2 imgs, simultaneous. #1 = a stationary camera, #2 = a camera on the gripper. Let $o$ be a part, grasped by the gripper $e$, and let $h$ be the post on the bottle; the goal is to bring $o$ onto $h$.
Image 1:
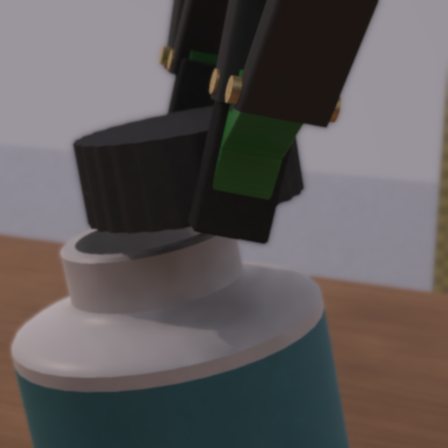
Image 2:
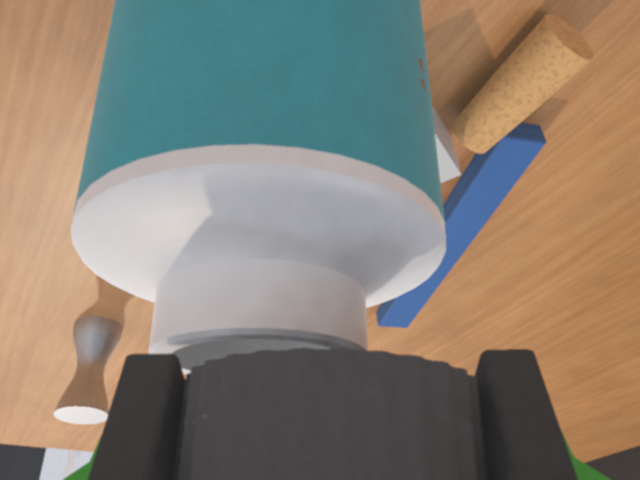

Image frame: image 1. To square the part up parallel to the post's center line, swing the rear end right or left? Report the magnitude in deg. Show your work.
Leading end at (194, 205)
10 mm back along its center line: (186, 156)
If it were straight, that would be at (185, 157)
The difference has a component of 1.2 px right
At about 5.02 px/mm, that's 1.2 / 5.02 = 0.2 mm
Its rear end leans asin(0.2 / 10) = 1° that way, so its leading end points left
Answer: Left, 1°

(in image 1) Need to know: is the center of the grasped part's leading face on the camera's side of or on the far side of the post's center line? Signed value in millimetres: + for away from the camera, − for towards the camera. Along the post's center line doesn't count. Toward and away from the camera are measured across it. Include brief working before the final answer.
Image 1: leading end at (194, 205), post at (145, 231)
Image 2: leading end at (331, 386), post at (260, 361)
Let g be the gap along the axis, d the offset away from image 1's camera, and s the offset to the right in image 1
s ≈ 11.1 mm
In image 1 it looks 3.3 mm out along the axis: 0.97 g + 0.23 d - 0.01 s = 3.3
In image 2 it looks 11.1 mm across the axis (right is positive): -1.0 d - 0.03 s = 11.1
Solving: g = 6.2 mm, d = -11.4 mm
Answer: -11.4

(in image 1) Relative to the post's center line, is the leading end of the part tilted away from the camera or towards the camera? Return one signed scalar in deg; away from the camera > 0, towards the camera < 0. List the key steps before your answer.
If it were straight, the part would be seen about 78° from end-on
It's seen about 80° from end-on
Its rear end leans 80 - 78 = 2° away from the camera, so its leading end points towards the camera
Answer: -2
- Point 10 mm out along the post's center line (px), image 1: (136, 187)
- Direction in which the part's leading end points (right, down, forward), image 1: [0.19, 0.96, 0.18]
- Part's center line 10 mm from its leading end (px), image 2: (330, 455)
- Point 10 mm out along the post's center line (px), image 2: (257, 421)
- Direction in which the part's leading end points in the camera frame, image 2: [0.03, -0.90, 0.44]
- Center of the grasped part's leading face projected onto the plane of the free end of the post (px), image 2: (330, 347)
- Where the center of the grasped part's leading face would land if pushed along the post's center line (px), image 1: (200, 233)
